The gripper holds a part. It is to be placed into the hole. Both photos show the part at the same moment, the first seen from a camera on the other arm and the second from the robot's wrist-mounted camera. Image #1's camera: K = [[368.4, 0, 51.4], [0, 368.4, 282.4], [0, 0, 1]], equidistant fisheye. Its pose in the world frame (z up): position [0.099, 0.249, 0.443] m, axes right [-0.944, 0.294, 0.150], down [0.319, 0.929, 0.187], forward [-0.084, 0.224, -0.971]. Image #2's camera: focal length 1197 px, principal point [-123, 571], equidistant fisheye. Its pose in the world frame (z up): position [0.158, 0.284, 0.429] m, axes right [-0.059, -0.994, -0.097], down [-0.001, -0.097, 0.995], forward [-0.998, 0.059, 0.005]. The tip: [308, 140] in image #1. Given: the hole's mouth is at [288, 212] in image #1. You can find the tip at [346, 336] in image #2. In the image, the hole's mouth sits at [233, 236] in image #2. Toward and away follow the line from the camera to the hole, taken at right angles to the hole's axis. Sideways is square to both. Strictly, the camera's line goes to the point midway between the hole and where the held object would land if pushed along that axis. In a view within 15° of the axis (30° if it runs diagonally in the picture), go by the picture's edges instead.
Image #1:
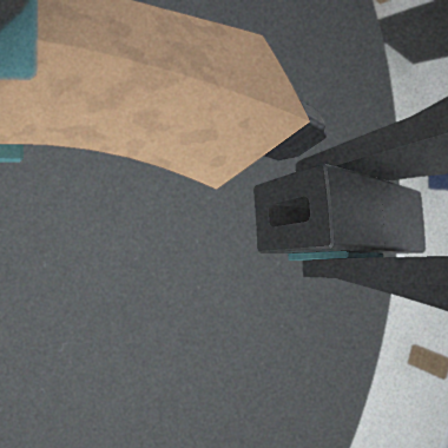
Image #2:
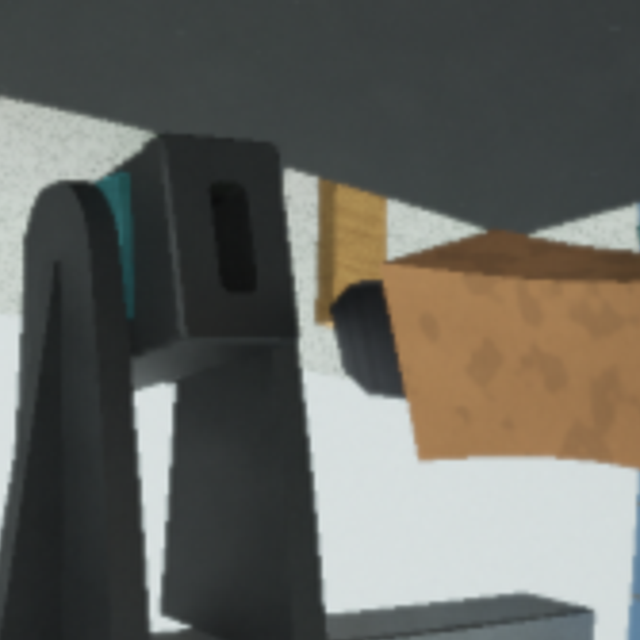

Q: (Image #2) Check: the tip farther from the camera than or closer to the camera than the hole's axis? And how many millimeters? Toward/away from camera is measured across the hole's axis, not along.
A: 6 mm farther
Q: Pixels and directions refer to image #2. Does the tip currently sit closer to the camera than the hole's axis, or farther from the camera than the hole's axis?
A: Farther
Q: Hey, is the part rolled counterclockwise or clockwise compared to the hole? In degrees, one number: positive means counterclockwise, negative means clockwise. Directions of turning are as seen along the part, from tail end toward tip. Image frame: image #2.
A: 16.1
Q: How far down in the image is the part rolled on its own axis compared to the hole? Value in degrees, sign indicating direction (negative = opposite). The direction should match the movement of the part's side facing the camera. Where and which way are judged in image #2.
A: 16.1
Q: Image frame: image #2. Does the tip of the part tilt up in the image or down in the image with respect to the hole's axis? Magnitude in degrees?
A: 10.8° up
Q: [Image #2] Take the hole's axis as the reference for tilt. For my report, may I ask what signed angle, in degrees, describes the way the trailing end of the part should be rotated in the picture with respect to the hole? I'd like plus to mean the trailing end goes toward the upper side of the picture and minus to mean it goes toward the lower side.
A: +10.8°
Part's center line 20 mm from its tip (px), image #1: [214, 103]
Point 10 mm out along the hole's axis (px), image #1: [243, 208]
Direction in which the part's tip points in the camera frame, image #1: [0.95, -0.02, 0.31]
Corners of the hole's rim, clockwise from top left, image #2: [208, 180], [245, 183], [258, 294], [221, 292]
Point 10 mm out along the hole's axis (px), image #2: [292, 208]
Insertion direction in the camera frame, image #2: [-0.24, 0.00, 0.97]
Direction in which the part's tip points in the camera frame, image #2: [-0.26, -0.19, 0.95]
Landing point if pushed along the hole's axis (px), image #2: [327, 342]
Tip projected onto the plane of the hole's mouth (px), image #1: [321, 144]
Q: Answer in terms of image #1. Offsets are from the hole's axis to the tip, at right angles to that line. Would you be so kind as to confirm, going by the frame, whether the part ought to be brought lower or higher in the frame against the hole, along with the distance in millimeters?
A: Lower, 12 mm
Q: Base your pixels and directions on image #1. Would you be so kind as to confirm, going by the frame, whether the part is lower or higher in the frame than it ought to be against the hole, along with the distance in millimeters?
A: Higher, 12 mm
